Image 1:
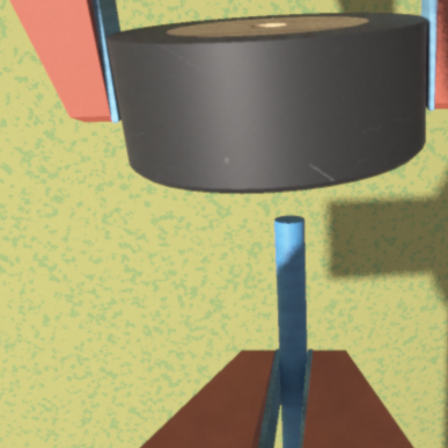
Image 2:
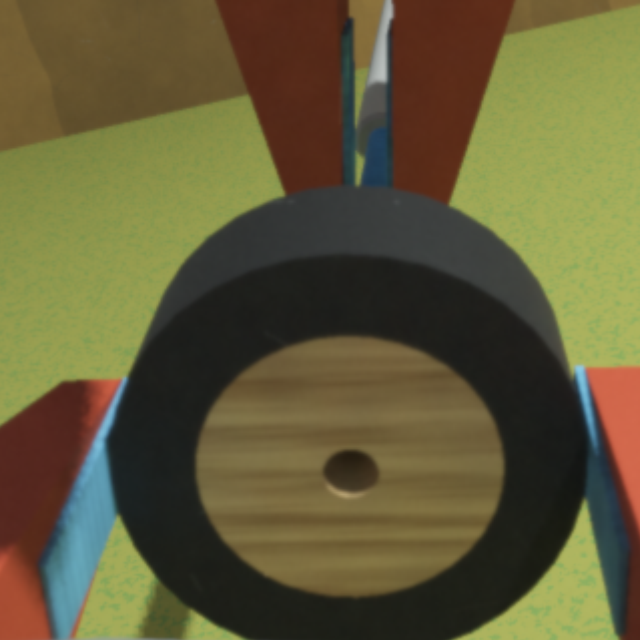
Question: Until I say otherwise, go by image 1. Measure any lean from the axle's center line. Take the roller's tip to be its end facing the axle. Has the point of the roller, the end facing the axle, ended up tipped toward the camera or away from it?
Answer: Away from it
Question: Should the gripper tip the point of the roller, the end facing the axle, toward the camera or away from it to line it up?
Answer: Toward the camera
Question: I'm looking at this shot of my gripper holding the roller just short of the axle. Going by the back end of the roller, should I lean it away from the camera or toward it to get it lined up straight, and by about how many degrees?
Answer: Away from the camera, 3.6°
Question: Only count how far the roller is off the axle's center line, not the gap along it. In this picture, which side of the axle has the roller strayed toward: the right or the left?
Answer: It has strayed toward the left.
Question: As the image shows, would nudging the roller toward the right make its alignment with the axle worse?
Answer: No
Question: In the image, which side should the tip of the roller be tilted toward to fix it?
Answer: Left
